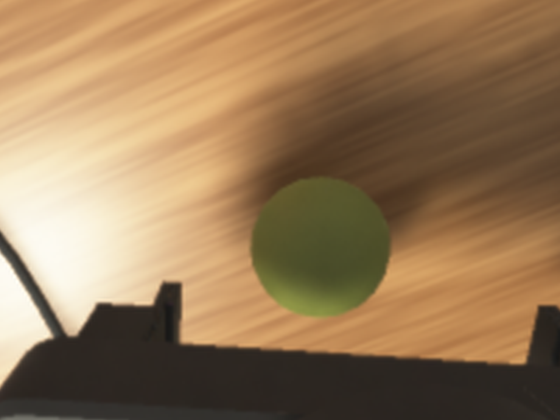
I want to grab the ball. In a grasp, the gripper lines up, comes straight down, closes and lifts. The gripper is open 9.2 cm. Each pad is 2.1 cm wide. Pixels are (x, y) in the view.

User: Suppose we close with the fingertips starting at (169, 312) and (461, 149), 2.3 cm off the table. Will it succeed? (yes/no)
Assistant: yes
